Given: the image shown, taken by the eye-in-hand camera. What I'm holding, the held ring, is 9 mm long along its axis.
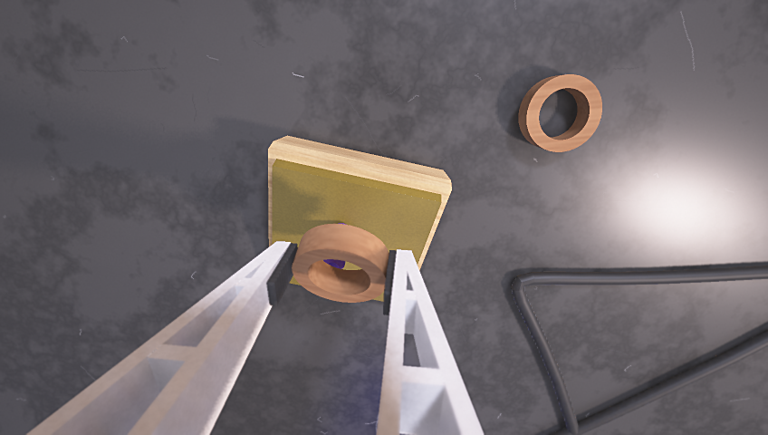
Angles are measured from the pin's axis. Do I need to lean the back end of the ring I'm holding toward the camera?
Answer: Yes.
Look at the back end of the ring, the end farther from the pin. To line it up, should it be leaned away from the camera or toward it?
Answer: Toward it
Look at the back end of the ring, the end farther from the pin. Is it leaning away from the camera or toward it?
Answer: Away
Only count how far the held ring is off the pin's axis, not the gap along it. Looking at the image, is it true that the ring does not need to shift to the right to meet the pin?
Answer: Yes
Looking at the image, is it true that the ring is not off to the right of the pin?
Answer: No
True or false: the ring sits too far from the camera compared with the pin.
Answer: False
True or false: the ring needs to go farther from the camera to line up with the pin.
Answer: True
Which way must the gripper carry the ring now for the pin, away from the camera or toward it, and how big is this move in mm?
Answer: Away from the camera, 11.9 mm.
